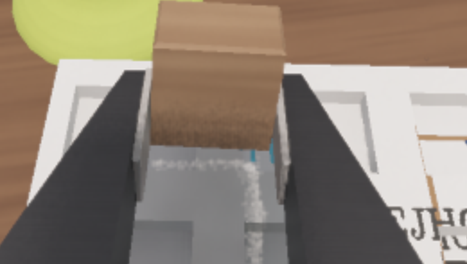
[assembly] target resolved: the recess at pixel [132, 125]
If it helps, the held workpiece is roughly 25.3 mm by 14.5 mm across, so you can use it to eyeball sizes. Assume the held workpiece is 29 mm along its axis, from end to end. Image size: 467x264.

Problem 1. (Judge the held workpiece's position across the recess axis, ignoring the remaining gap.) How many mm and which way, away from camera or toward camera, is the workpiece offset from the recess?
9.7 mm toward the camera.
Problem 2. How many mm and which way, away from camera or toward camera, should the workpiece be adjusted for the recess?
9.7 mm away from the camera.
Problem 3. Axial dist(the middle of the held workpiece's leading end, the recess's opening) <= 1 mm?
no
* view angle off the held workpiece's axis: 41 degrees
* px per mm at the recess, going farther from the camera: 3.8
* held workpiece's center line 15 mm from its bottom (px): (215, 74)
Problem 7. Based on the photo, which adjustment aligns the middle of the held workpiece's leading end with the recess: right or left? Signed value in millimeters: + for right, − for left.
-18.0
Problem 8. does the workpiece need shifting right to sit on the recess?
no
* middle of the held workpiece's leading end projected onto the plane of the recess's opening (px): (209, 153)
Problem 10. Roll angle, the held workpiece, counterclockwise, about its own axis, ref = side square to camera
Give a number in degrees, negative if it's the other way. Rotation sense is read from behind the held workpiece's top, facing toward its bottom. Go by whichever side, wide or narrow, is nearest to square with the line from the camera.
4
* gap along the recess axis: 16.3 mm
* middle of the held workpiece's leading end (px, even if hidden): (210, 123)
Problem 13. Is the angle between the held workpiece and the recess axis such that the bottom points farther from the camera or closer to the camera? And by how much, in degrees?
15 degrees closer
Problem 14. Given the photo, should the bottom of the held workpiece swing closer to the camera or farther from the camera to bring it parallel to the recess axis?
farther
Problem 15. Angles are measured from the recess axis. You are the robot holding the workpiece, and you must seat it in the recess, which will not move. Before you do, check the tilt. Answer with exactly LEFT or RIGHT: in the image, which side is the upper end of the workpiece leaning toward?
RIGHT
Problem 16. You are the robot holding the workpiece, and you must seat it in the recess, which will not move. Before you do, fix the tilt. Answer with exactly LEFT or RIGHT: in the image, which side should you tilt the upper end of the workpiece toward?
LEFT
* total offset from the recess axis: 20.5 mm
